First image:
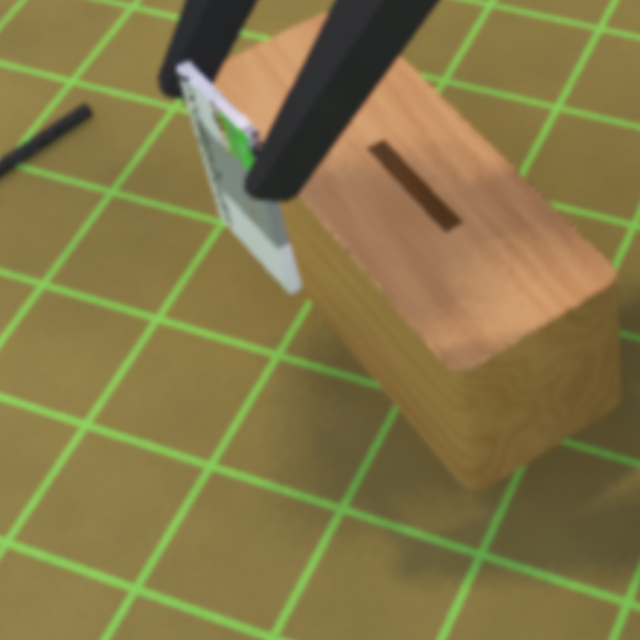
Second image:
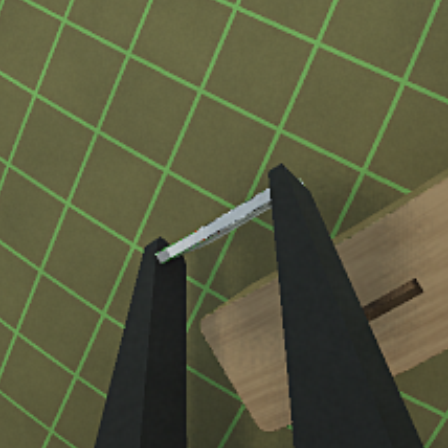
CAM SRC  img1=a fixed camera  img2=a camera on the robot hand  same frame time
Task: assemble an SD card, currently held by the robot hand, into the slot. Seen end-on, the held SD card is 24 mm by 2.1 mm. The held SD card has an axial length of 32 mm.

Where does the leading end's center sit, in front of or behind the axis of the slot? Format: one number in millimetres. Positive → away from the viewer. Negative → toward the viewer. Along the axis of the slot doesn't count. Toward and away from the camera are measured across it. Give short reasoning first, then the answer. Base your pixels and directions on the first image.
The first image: leading end at (260,253), slot at (413,184)
The second image: leading end at (255,211), slot at (369,312)
Let g be the gap along the axis, d the offset away from the first image's camera, and s the offset to the right in the first image
s ≈ -27.2 mm
In the first image it looks -7.4 mm out along the axis: 0.69 g + 0.72 d + 0.04 s = -7.4
In the second image it looks -4.6 mm out along the axis: 0.34 g - 0.6 d + 0.73 s = -4.6
Solving: g = 10.9 mm, d = -19.2 mm
Answer: -19.2
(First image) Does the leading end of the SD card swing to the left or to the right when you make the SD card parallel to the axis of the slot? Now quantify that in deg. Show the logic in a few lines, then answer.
Leading end at (260,253)
30 mm back along its center line: (219,107)
If it were straight, that would be at (231,121)
The difference has a component of 10.2 px to the left
At about 6.64 px/mm, that's 10.2 / 6.64 = 1.5 mm
Its tail end leans asin(1.5 / 30) = 3° that way, so its leading end points to the right
Answer: 3 deg left
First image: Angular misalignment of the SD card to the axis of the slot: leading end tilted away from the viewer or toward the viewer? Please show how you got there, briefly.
Leading end at (260,253)
30 mm back along its center line: (219,107)
If it were straight, that would be at (231,121)
The difference has a component of 16.7 px away from the viewer
At about 4.51 px/mm, that's 16.7 / 4.51 = 3.7 mm
Its tail end leans asin(3.7 / 30) = 7° that way, so its leading end points toward the viewer
Answer: toward
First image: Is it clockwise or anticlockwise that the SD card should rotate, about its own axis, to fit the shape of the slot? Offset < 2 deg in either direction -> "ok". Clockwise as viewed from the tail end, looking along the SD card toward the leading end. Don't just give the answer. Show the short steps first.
Across its leading end, its midline runs from (255,256) to (266,250)
Matched to the slot, that would run from (255,256) to (266,250)
So it's rolled about 0°
Answer: ok
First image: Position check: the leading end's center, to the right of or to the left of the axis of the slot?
left
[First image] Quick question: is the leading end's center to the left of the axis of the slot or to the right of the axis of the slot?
left
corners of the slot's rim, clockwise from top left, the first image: (366,148), (384,138), (464,222), (445,233)
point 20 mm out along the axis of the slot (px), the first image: (402,102)
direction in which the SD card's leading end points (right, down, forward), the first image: [0.15, 0.82, 0.56]
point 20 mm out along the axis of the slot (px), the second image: (350,340)
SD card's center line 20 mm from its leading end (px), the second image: (231,220)
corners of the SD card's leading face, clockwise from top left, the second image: (206,234), (300,178), (305,186), (210,242)
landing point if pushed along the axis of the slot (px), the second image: (271,203)
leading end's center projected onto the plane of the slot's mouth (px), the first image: (270,297)
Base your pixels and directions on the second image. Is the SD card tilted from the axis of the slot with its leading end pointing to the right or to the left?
left
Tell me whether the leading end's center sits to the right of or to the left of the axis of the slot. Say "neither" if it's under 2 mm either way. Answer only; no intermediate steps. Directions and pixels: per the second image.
left
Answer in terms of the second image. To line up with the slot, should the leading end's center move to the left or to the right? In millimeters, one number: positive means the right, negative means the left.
23.1
